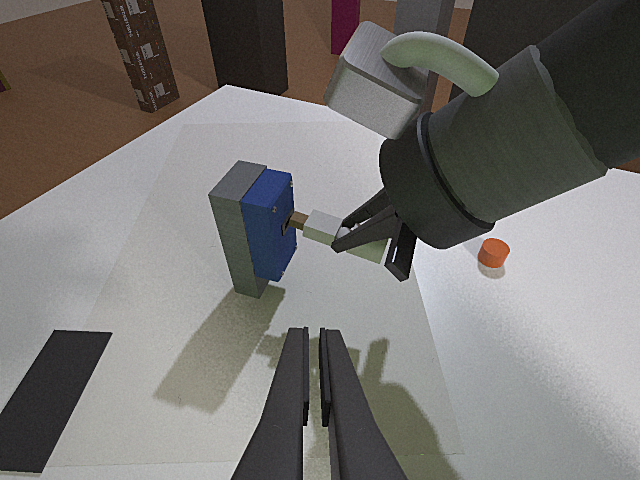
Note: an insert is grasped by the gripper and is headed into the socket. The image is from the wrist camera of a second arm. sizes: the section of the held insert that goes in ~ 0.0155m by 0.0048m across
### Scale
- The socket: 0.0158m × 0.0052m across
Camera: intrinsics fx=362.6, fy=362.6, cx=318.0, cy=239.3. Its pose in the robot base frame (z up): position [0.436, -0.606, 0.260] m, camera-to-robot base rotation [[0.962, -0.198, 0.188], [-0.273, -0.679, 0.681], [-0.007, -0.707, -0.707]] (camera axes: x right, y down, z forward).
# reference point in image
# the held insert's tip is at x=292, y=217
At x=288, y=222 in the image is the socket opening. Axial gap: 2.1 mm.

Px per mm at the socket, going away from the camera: 0.4
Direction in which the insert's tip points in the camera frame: [-0.93, -0.33, 0.17]
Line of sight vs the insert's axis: 75°
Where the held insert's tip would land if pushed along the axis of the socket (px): x=289, y=216

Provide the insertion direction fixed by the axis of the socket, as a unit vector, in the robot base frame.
[-0.82, 0.57, 0.00]

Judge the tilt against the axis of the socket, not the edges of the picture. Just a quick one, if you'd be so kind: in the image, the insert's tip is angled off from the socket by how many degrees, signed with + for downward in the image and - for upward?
-6°

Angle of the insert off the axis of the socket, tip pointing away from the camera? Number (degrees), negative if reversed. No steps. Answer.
-3

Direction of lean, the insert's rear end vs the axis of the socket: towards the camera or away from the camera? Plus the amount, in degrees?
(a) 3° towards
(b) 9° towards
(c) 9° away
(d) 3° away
d

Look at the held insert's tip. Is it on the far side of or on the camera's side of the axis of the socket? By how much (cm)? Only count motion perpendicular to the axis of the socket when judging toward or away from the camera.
Unclear from this view: probably between 0.70 cm to the camera's side and 0.30 cm to the far side. I'd look again from closer, or from another side.

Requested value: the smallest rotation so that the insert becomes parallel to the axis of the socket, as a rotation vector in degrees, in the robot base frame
[-4, -6, 2]

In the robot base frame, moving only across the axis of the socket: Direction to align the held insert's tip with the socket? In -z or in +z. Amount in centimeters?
0.29 cm -z
